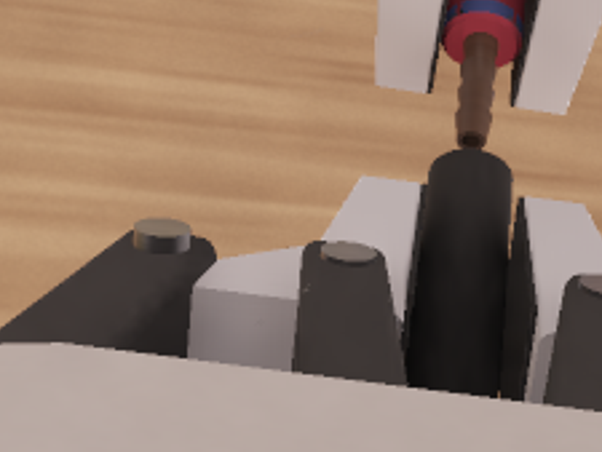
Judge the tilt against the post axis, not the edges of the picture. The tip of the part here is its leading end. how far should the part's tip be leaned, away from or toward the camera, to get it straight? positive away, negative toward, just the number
-3°
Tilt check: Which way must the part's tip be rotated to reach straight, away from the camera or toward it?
The tip must be rotated 3° toward the camera.
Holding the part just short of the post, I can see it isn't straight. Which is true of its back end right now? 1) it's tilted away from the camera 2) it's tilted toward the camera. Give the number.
2
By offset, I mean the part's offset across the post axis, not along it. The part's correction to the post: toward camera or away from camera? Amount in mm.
Toward camera, 1.0 mm.
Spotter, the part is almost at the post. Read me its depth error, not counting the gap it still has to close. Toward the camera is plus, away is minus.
-1.0 mm
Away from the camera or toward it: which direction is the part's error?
Away from the camera.
